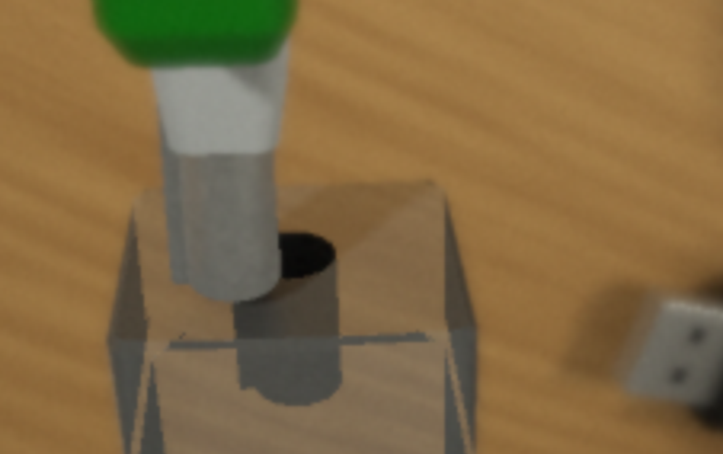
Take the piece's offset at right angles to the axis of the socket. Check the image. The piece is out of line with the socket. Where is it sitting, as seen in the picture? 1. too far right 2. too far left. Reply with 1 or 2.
2
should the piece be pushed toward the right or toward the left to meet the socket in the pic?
toward the right
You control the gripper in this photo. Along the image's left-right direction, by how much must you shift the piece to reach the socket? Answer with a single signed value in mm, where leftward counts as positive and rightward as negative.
-2.3 mm
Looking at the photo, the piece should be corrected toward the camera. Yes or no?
No
